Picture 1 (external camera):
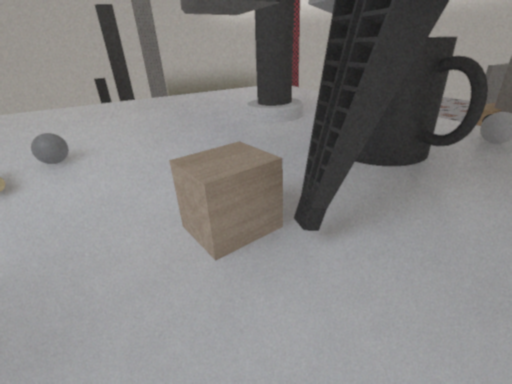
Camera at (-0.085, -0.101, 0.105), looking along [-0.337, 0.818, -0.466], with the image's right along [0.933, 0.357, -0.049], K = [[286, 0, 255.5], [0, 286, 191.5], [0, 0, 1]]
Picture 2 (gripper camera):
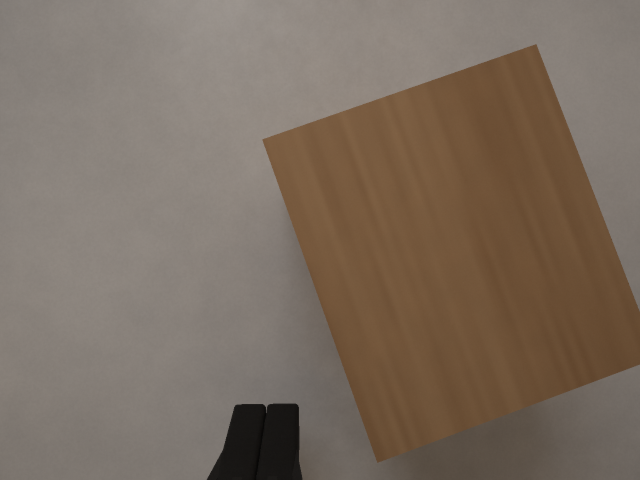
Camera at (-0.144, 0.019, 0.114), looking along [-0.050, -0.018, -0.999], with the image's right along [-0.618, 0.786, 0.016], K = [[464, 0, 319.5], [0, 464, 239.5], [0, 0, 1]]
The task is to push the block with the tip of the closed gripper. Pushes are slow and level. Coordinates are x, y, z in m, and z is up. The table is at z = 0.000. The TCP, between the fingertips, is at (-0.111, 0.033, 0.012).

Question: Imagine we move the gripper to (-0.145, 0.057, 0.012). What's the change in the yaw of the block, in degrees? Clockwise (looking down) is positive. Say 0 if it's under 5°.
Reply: -36

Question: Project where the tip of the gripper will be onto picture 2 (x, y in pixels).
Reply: (451, 367)

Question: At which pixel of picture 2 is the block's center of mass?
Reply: (421, 252)

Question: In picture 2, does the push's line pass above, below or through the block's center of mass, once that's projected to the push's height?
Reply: Below it

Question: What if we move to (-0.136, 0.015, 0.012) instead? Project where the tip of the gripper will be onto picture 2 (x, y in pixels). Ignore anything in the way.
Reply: (274, 282)
